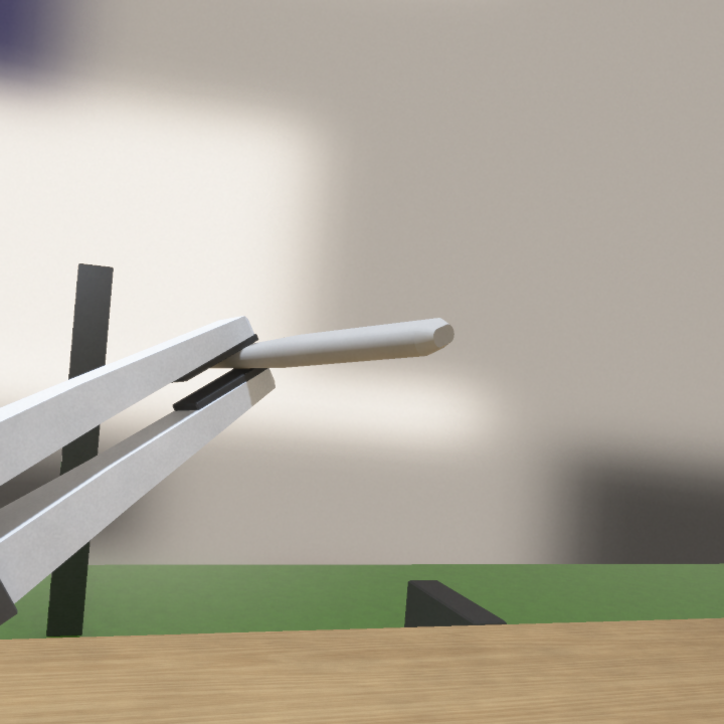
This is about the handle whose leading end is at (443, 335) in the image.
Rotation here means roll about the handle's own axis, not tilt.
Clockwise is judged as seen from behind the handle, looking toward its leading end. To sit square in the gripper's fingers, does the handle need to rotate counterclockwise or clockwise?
clockwise

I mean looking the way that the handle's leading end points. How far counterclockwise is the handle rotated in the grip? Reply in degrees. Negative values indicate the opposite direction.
8

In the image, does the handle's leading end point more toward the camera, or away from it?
toward

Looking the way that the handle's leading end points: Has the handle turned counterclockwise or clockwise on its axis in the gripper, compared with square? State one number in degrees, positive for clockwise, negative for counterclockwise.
-8
